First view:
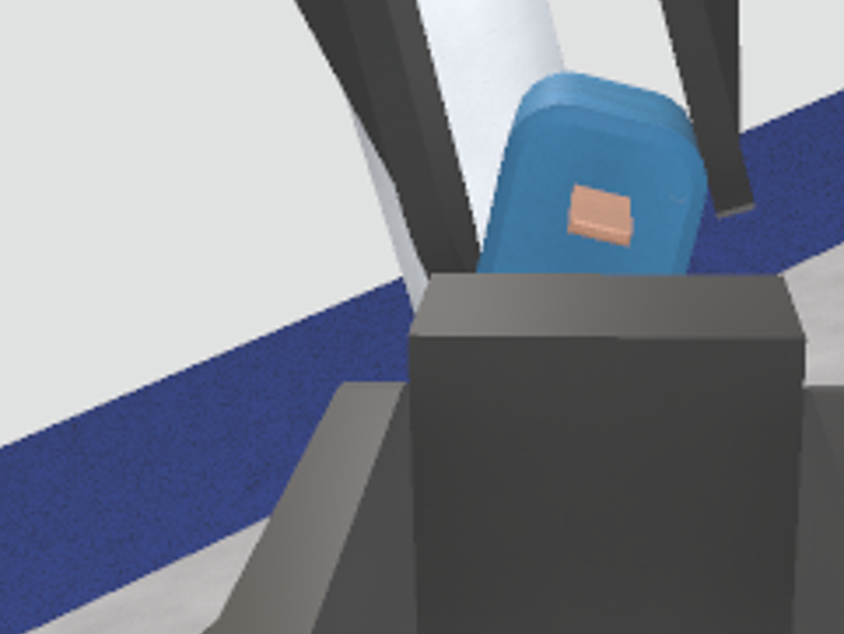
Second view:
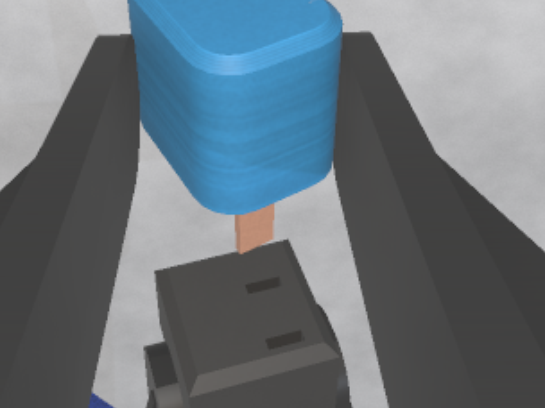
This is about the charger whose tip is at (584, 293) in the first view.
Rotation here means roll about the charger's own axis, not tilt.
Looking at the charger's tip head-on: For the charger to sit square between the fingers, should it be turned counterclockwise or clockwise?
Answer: Counterclockwise
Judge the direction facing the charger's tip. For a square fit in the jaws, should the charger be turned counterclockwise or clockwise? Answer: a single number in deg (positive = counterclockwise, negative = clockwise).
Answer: 29.5
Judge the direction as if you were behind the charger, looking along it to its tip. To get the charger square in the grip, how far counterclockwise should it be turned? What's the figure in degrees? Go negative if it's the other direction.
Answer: -29.5
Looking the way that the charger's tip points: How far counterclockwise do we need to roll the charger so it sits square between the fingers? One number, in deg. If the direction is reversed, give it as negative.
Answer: -29.5
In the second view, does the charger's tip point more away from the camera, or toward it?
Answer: Away
